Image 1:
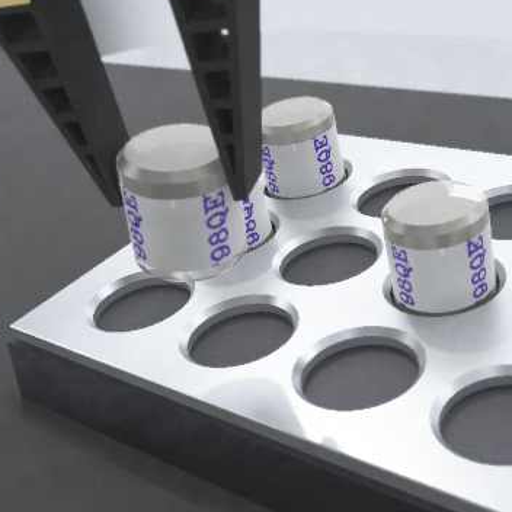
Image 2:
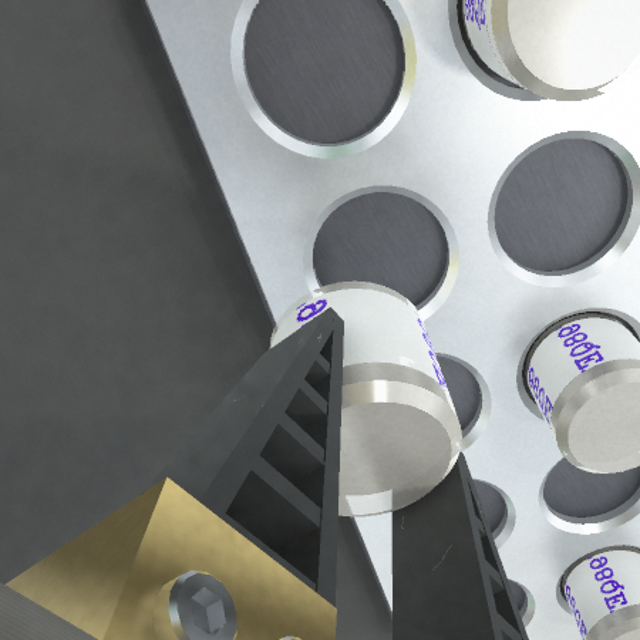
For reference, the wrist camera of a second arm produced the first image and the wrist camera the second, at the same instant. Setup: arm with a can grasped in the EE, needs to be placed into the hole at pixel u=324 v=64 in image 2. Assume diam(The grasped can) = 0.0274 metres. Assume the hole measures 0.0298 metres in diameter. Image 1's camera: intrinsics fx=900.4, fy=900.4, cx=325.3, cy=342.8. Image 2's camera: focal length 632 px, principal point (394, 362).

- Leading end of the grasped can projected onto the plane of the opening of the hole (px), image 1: (221, 347)
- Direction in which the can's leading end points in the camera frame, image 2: [-0.17, -0.62, 0.77]
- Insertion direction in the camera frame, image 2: [-0.08, -0.51, 0.86]
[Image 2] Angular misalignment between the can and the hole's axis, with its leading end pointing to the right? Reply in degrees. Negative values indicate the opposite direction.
-5
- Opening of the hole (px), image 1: (140, 298)
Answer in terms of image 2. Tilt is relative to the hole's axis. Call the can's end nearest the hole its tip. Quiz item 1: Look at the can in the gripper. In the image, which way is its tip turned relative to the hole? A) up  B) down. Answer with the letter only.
A
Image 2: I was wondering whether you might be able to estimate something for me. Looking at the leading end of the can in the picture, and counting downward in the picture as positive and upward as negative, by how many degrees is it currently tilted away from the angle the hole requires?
-8°
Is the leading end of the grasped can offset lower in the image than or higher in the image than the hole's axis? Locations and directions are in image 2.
Lower
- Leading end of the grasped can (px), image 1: (191, 255)
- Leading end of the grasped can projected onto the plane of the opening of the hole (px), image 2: (346, 278)
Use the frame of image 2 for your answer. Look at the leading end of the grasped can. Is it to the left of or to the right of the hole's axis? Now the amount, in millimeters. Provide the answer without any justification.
2.3 mm right
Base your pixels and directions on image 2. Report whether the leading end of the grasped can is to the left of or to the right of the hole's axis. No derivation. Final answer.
Right
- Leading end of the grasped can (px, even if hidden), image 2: (348, 342)
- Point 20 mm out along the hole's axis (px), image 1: (118, 240)
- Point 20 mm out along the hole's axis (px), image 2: (322, 77)
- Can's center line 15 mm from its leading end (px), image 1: (184, 201)
